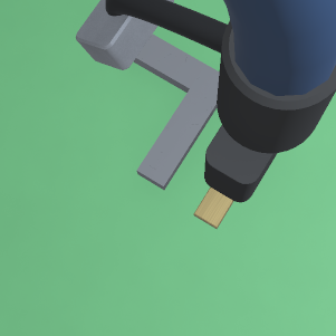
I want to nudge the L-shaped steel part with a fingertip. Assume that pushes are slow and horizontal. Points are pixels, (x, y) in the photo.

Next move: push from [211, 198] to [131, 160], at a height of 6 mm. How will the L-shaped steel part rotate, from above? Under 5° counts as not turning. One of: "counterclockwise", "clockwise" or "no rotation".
clockwise
